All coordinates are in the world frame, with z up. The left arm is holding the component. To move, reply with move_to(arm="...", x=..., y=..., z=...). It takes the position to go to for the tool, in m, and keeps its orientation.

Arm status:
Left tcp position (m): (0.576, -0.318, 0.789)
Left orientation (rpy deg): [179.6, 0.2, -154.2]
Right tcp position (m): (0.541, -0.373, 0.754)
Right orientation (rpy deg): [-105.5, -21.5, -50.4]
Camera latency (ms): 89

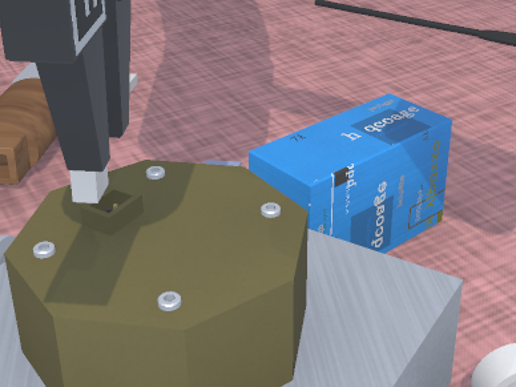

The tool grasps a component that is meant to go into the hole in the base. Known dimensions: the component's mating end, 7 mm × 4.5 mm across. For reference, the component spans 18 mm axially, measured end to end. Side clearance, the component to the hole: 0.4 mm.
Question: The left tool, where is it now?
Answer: (0.576, -0.318, 0.789)
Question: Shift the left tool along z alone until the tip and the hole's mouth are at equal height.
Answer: move_to(arm="left", x=0.576, y=-0.318, z=0.775)
